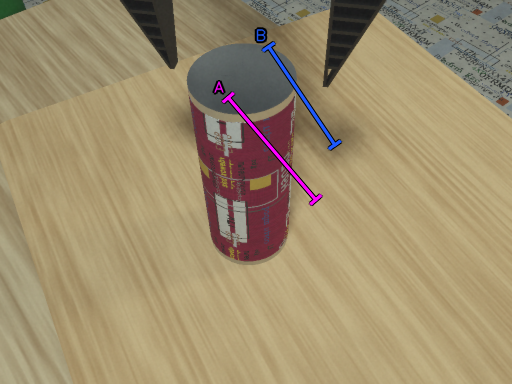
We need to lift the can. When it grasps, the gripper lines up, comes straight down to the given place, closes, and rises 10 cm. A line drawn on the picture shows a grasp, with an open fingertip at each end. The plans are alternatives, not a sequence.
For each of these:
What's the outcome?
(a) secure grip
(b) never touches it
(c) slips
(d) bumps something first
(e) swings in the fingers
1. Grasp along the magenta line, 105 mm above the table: d
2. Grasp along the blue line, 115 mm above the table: c
